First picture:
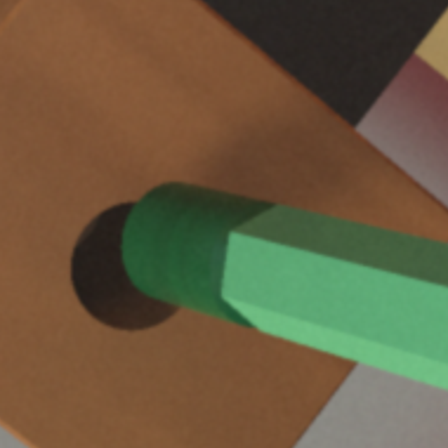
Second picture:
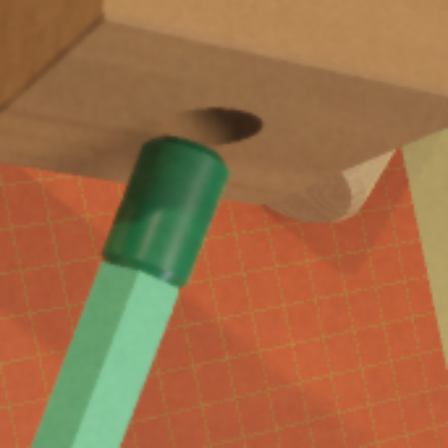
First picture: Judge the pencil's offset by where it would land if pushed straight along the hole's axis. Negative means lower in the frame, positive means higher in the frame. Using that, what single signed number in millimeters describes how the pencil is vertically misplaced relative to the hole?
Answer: +2.3 mm

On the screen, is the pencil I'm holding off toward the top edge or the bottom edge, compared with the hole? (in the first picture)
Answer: top

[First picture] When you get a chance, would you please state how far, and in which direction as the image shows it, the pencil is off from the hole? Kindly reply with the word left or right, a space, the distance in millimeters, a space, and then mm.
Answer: right 2.1 mm

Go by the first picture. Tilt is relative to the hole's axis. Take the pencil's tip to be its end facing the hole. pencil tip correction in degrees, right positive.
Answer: 19

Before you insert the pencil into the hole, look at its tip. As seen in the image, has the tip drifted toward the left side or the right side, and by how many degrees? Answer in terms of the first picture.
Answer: The left side, 19 degrees

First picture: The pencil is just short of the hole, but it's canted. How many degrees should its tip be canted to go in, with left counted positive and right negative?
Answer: -19°
